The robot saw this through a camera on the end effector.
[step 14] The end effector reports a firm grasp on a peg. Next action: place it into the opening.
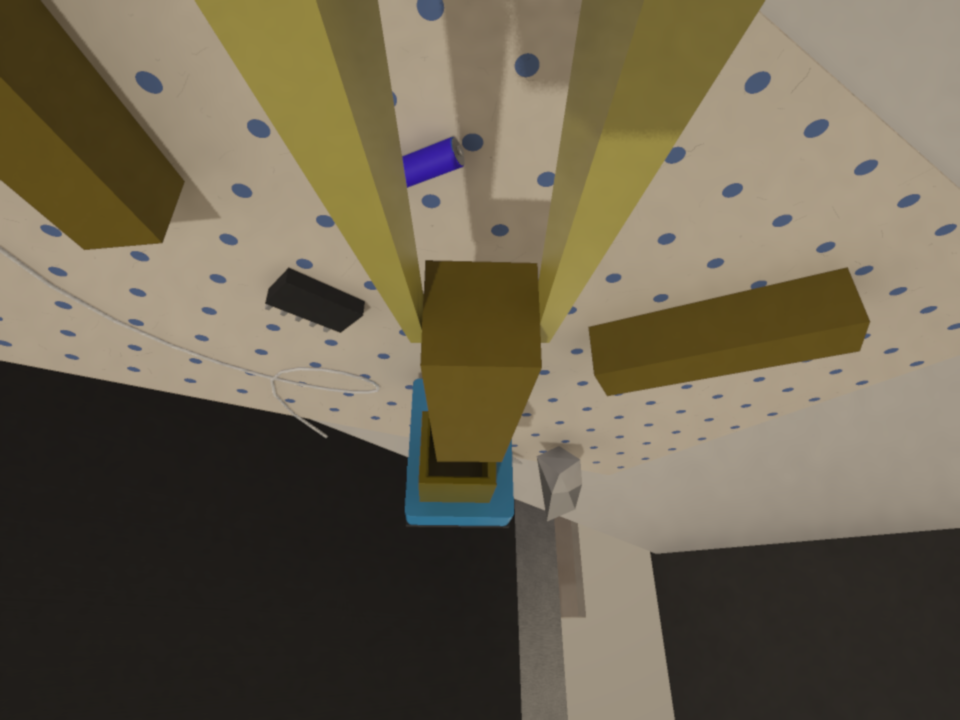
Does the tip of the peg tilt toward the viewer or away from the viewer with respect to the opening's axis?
Away
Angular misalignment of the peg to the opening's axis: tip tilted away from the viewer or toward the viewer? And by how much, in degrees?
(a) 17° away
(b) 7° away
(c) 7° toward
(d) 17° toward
b
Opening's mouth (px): (458, 446)
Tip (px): (469, 429)
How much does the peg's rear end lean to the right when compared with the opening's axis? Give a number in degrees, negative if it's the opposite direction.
-1
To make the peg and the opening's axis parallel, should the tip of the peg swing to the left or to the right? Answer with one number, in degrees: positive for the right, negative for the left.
-1
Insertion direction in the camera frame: [-0.08, 0.47, 0.88]
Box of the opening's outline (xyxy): [427, 418, 488, 476]
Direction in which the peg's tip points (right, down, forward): [-0.04, 0.37, 0.93]
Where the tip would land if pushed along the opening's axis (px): (466, 448)
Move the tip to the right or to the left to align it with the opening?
Left
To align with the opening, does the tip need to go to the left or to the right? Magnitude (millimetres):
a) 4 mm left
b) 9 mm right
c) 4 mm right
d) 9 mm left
a
